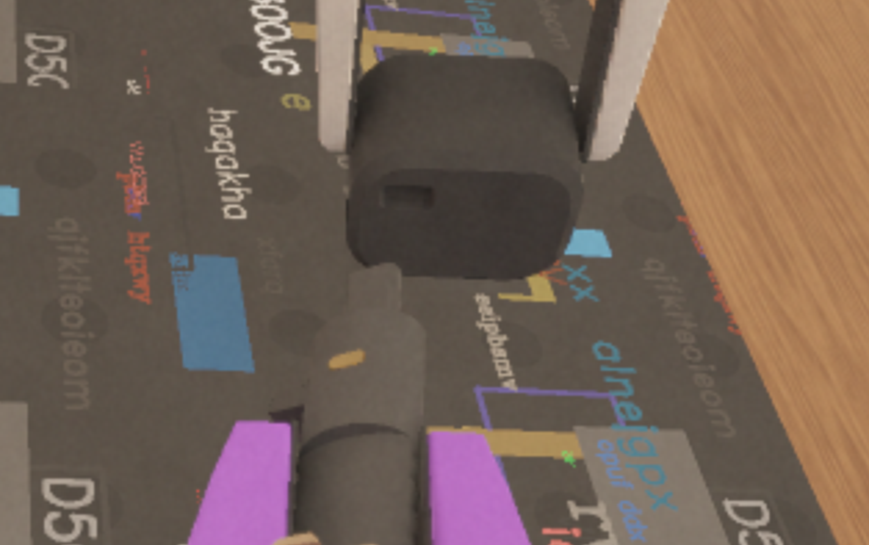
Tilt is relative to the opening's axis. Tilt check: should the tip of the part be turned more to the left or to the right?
left

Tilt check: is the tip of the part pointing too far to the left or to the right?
right

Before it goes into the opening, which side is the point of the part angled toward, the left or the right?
It's angled toward the right.

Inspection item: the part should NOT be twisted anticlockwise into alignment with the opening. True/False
True

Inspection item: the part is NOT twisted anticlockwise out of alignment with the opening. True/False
False

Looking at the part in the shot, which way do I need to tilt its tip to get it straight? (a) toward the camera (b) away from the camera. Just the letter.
a

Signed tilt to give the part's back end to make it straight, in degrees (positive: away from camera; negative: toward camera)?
+2°

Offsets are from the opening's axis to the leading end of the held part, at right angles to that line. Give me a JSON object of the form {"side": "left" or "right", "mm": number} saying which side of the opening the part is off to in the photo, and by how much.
{"side": "left", "mm": 4}

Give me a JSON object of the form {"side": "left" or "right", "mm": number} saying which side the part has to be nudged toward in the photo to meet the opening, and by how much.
{"side": "right", "mm": 4}

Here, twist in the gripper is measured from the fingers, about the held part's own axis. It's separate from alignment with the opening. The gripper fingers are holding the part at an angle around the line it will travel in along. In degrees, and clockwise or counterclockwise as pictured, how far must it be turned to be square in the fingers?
26 degrees, clockwise

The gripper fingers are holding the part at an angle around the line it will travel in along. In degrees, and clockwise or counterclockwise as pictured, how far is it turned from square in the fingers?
26 degrees, counterclockwise

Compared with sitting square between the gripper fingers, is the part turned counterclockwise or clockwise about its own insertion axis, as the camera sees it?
Counterclockwise
